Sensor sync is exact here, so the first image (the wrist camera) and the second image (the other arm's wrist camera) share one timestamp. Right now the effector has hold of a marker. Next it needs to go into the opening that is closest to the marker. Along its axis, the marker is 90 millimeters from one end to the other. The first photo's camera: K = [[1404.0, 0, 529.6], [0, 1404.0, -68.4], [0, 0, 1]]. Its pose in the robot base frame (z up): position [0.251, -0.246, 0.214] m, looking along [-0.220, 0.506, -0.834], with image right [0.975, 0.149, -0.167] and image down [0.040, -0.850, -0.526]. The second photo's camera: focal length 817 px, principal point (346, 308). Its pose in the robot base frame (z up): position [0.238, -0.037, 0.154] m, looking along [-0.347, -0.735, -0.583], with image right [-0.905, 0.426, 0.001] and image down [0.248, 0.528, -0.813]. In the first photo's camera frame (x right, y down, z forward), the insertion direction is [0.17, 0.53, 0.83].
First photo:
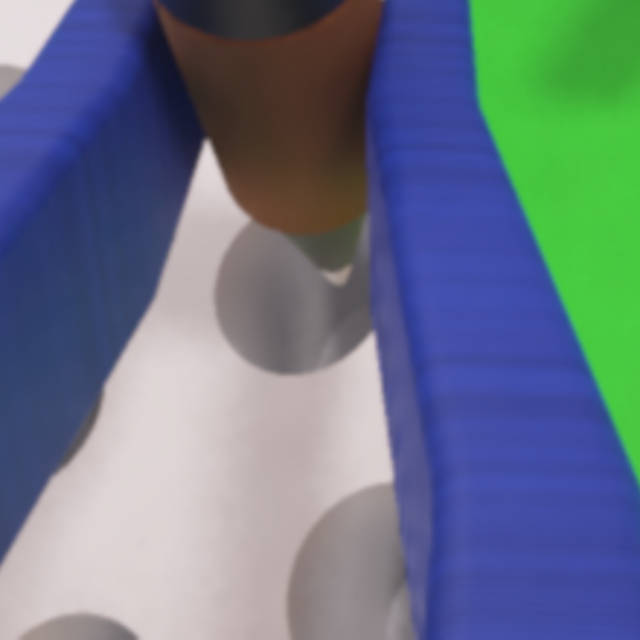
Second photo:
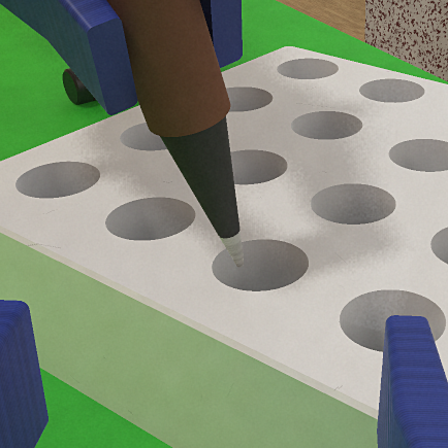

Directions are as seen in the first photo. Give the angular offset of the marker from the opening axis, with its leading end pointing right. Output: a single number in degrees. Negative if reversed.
-12
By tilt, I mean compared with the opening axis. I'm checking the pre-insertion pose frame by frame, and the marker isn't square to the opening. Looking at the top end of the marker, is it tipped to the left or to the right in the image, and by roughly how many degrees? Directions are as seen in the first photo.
To the right, about 12°
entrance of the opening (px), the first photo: (303, 281)
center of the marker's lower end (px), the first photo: (339, 278)
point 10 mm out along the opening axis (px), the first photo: (278, 255)
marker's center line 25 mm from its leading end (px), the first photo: (322, 206)
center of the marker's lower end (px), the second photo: (240, 264)
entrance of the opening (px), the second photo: (260, 264)
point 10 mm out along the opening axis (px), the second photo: (257, 228)
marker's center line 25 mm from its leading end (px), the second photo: (210, 177)
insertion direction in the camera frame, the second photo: [0.00, 0.81, 0.58]
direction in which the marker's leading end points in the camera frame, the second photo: [0.17, 0.73, 0.66]
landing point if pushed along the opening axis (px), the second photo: (240, 269)
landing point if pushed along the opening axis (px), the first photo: (342, 281)
